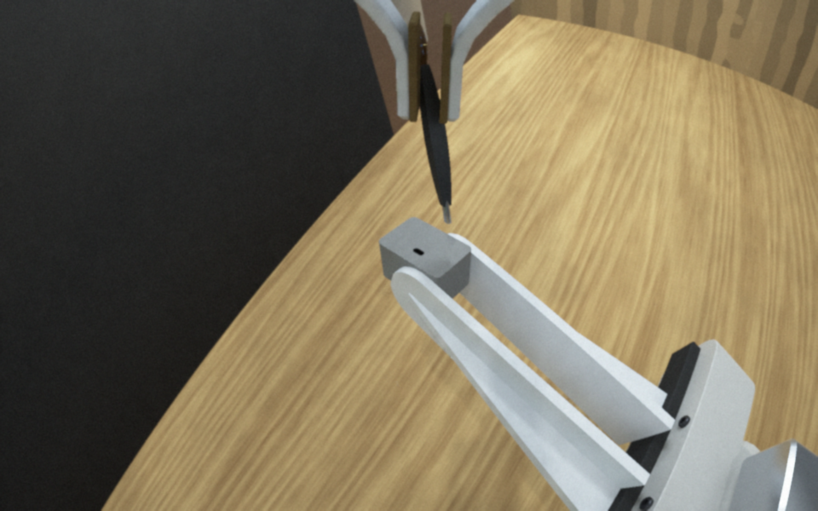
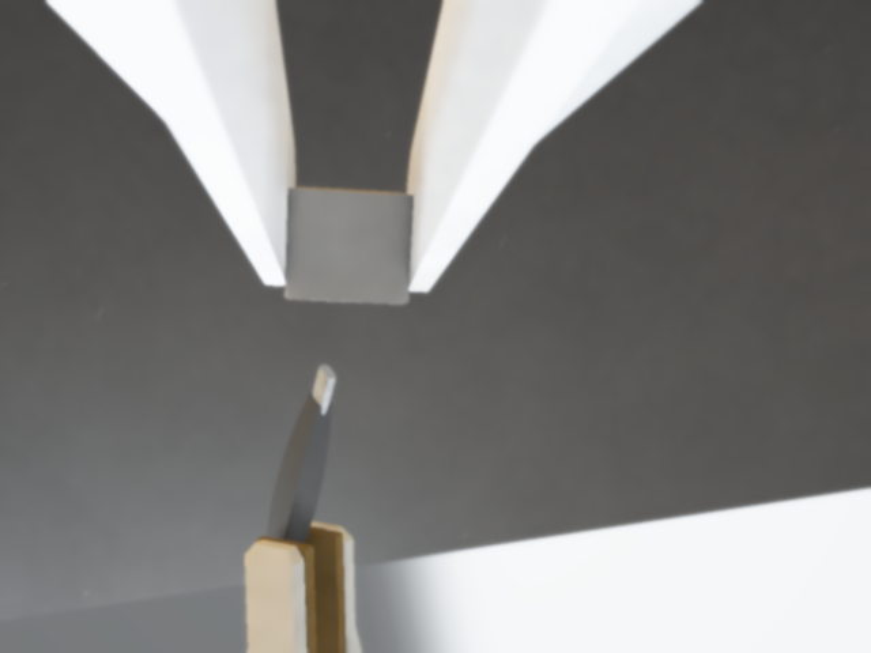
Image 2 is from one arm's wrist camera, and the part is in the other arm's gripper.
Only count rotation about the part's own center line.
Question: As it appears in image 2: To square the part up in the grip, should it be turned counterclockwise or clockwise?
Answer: counterclockwise

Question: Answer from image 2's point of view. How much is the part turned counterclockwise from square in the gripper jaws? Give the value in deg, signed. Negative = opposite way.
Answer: -20
